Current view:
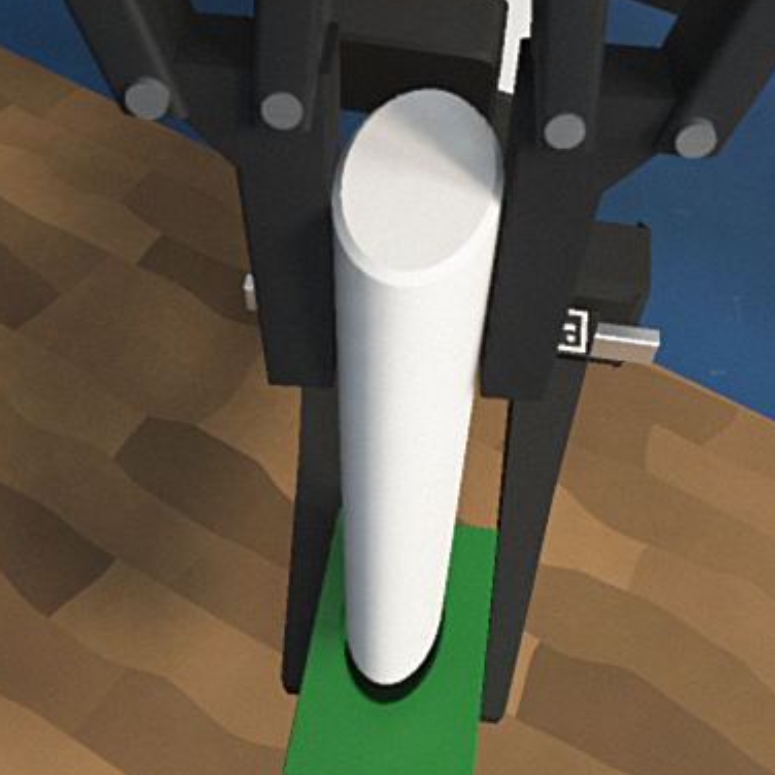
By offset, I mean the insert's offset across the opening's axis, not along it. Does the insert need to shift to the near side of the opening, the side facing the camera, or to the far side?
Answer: far
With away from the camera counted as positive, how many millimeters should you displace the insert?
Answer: 1.4 mm
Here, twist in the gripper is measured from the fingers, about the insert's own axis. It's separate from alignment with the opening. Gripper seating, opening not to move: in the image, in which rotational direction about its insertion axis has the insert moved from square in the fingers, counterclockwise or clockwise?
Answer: Clockwise
